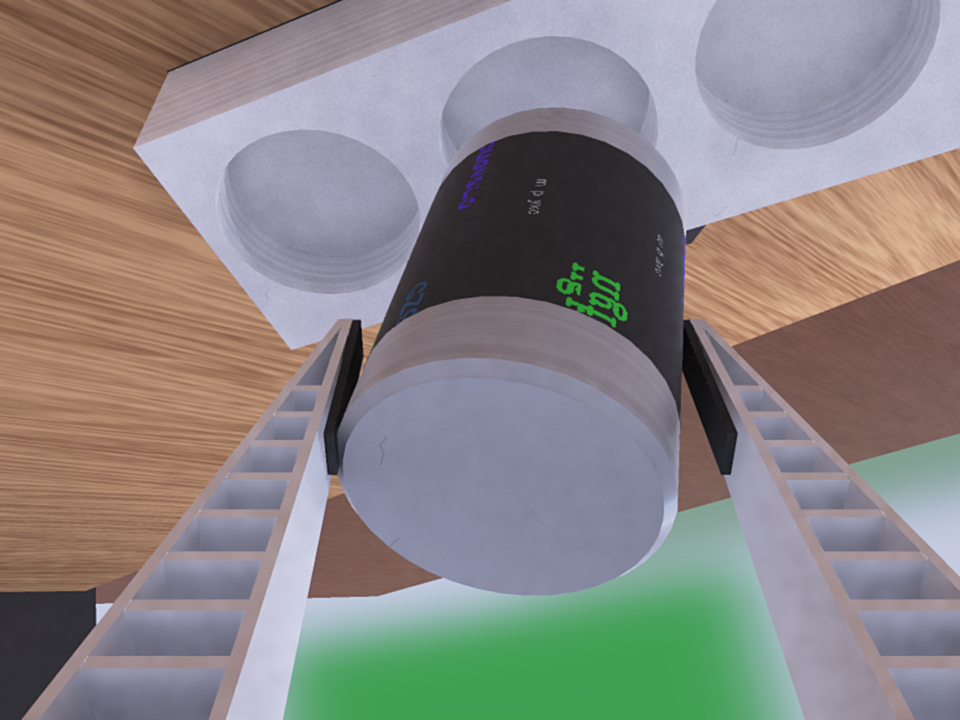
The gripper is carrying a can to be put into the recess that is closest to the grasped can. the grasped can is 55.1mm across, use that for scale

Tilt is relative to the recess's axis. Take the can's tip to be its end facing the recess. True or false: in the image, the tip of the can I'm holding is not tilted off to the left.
True

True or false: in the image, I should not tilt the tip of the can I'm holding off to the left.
False

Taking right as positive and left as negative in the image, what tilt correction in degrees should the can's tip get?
-10°

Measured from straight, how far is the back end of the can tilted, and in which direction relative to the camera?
6°, toward the camera

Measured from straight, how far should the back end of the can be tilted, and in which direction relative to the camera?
6°, away from the camera

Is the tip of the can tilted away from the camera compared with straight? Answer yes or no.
yes

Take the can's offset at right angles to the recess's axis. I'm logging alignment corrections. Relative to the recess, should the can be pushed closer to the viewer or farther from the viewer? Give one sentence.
It should be pushed farther from the viewer.

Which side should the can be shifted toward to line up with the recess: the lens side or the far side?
the far side

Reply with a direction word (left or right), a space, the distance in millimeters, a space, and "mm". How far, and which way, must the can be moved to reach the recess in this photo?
left 1.1 mm

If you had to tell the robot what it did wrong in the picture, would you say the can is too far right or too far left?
I'd say it's too far right.
